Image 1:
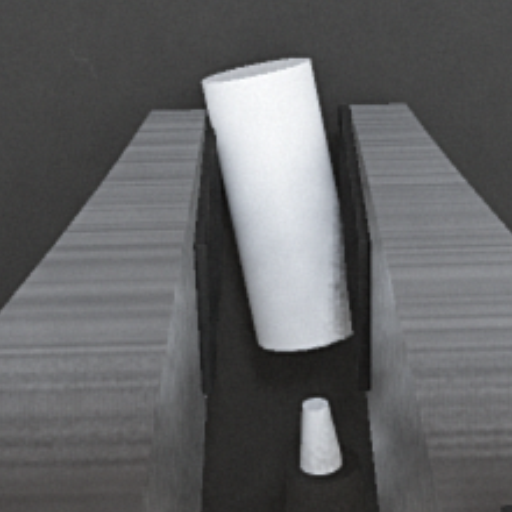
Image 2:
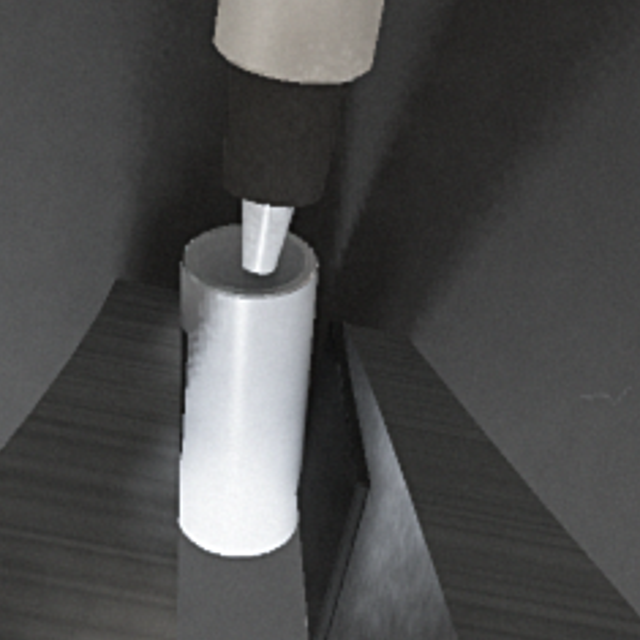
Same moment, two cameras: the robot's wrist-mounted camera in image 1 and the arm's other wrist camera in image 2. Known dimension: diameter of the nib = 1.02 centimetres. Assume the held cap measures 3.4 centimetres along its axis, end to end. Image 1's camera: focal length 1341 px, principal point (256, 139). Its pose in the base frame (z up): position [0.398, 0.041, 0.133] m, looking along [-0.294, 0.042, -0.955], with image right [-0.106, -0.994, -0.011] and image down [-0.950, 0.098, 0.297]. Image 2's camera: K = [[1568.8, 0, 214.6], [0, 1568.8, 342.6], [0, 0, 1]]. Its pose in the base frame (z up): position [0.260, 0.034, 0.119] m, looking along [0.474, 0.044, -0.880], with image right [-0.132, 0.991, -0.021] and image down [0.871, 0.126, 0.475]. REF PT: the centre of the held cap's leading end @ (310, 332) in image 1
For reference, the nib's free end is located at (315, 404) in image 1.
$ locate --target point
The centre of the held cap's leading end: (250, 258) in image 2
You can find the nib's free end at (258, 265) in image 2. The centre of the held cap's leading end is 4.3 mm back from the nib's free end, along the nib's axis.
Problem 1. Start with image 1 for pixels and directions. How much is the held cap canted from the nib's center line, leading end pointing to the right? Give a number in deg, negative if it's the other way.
6
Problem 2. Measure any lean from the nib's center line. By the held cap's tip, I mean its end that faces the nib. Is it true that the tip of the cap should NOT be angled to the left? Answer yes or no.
no
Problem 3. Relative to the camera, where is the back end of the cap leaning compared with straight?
Away from the camera
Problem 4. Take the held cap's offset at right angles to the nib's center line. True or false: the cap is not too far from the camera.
False
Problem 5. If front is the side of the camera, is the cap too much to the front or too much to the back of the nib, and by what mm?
Too much to the back, 11 mm.
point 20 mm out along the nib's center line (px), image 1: (298, 248)
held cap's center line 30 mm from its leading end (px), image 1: (261, 99)
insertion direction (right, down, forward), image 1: [0.11, 0.95, 0.29]
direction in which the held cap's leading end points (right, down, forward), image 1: [0.20, 0.97, 0.16]
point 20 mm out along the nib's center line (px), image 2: (228, 450)
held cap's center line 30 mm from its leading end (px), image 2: (239, 488)
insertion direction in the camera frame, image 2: [0.13, -0.87, -0.47]
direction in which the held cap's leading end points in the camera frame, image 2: [0.03, -0.81, -0.59]
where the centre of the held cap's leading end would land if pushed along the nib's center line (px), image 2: (256, 218)
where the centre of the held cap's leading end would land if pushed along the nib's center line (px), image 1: (313, 363)
